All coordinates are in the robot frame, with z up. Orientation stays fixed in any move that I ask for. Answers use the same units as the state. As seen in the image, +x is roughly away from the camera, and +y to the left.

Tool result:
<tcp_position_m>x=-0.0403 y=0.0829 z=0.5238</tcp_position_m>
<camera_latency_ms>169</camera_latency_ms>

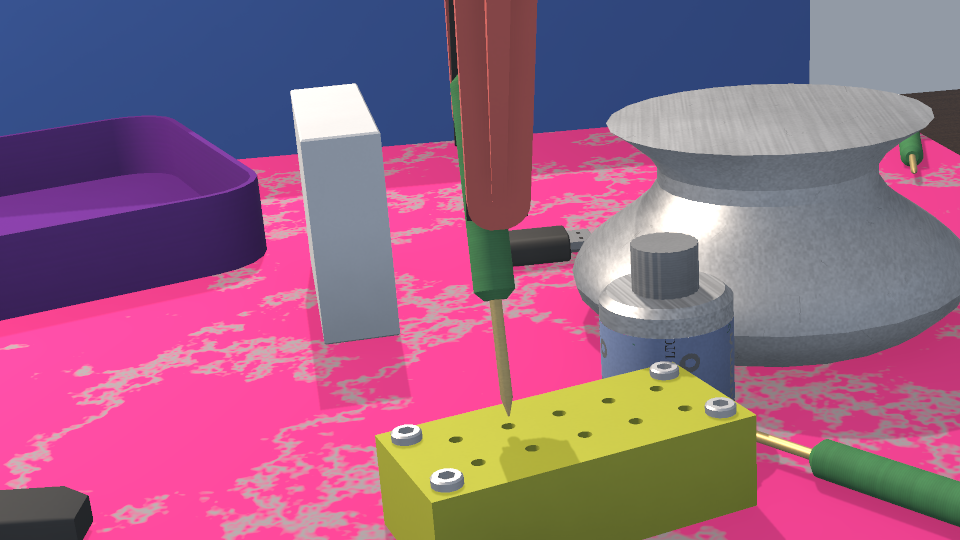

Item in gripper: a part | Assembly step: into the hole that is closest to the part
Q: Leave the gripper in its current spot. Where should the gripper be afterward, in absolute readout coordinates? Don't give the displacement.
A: x=-0.0403 y=0.0829 z=0.5238
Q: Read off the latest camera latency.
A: 169 ms
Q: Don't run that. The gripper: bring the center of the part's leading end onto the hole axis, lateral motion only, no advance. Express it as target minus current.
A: x=0.0025 y=0.0003 z=0.0000
